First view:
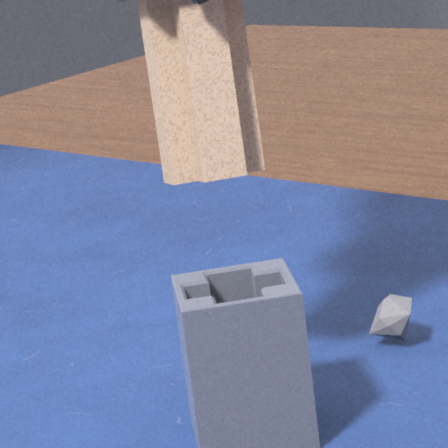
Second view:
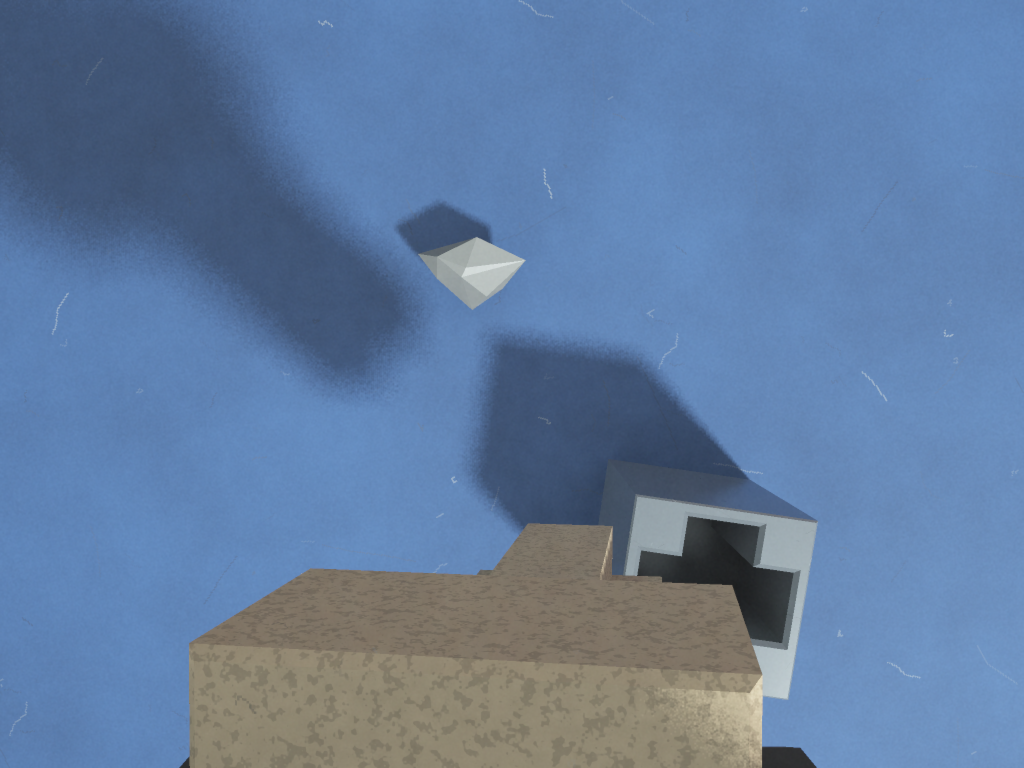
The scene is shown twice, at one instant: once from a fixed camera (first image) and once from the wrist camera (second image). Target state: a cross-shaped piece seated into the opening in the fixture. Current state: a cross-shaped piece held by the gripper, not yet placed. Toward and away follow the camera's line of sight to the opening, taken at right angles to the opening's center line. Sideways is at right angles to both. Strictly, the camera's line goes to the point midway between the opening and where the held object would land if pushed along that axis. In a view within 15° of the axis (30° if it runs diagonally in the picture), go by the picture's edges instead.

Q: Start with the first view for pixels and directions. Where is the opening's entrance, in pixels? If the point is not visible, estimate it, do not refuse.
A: (234,283)
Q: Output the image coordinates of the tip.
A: (214,176)
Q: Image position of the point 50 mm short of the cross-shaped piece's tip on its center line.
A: (192,26)
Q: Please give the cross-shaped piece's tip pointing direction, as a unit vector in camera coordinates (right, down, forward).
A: [0.15, 0.98, 0.14]
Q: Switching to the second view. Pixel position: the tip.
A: (569,615)
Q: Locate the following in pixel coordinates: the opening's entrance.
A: (712,598)
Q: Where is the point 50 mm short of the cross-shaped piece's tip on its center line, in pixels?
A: (530,735)
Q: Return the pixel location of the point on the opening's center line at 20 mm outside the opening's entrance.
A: (737,630)
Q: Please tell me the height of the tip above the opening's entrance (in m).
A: 0.0278 m
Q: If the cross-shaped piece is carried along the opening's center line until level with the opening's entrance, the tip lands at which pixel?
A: (561,572)
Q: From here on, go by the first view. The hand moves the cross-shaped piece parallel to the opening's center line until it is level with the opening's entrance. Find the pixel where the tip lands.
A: (224,255)
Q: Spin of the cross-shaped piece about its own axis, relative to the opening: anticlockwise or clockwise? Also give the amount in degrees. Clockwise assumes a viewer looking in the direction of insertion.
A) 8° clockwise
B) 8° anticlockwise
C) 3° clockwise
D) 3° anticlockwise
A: B
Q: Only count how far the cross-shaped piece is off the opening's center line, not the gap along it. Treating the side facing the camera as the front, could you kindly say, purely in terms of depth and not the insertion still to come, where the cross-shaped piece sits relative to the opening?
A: Behind it
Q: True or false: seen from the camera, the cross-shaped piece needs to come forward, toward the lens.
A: True
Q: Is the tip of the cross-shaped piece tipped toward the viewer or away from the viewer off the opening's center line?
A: toward
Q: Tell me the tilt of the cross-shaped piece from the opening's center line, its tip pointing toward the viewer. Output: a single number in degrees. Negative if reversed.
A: +9
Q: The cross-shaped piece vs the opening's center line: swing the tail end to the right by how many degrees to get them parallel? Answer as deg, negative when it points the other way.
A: +1
